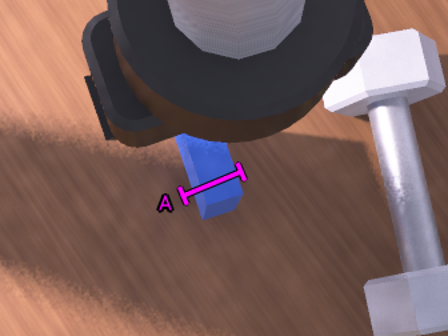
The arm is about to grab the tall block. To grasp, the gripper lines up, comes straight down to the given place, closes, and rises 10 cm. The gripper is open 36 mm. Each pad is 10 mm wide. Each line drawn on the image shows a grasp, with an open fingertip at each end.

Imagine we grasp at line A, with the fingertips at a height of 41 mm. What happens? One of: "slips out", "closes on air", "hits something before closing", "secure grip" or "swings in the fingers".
secure grip
